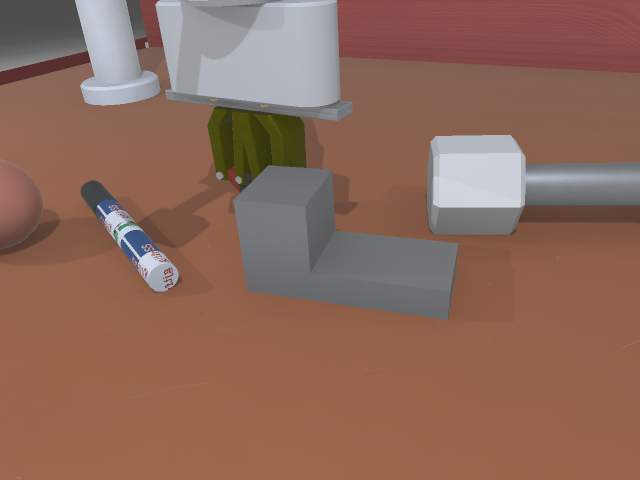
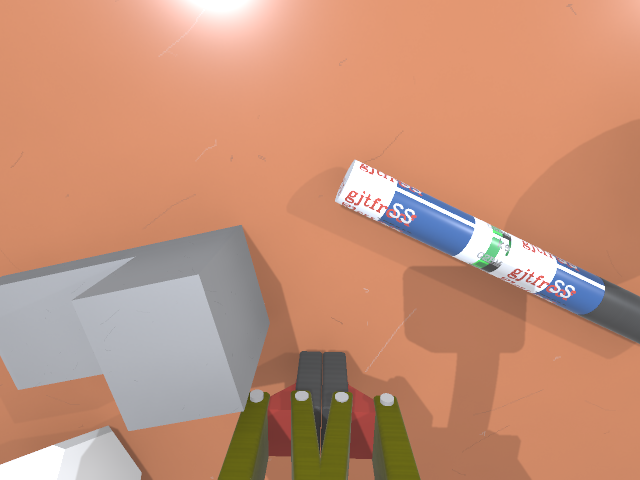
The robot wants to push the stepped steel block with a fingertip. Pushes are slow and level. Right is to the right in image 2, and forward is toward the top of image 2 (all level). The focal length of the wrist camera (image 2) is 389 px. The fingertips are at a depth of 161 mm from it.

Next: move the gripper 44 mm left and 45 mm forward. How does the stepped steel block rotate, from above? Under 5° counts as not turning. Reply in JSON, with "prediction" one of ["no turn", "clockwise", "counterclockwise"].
{"prediction": "counterclockwise"}

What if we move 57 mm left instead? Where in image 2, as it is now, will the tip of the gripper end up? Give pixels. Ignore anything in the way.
(185, 372)

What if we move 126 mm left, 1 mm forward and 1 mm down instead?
(22, 367)

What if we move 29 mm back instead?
(322, 432)
